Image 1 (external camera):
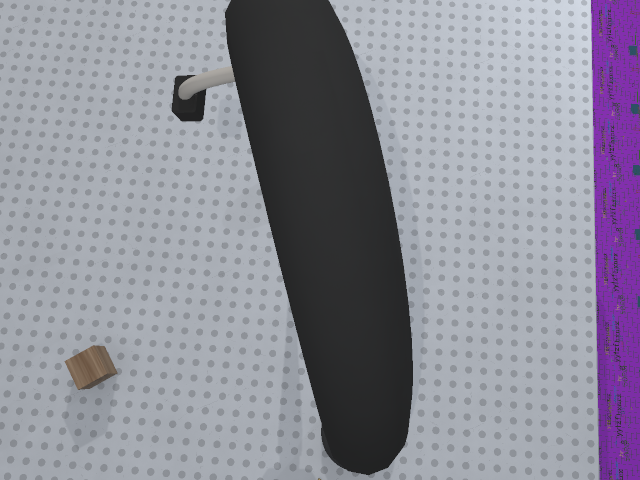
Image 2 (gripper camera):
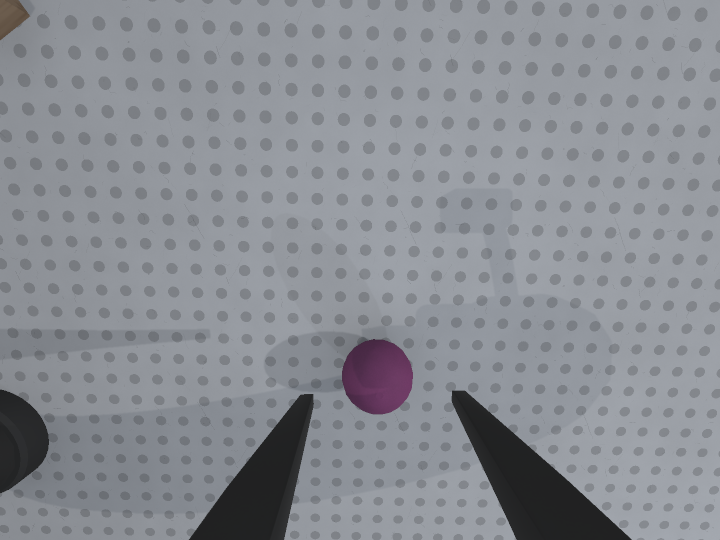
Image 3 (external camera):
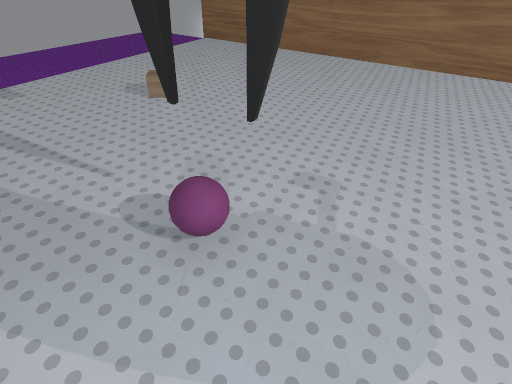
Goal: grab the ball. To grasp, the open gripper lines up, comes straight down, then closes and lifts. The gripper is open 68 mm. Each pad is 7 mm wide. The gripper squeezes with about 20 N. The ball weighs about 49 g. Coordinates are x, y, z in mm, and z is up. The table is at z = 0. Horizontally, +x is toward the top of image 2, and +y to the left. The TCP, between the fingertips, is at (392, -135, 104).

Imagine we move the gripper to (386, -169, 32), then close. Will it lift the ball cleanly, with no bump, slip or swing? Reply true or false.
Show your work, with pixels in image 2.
Open fingertips: (374, 348) and (467, 346)
Their height above the table: 32 mm
Way in: a finger hits the ball at (374, 358).
Answer: false

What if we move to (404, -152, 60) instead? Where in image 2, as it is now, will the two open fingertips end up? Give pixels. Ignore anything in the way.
(349, 340) and (457, 337)

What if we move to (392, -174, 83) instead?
(386, 377) and (508, 374)
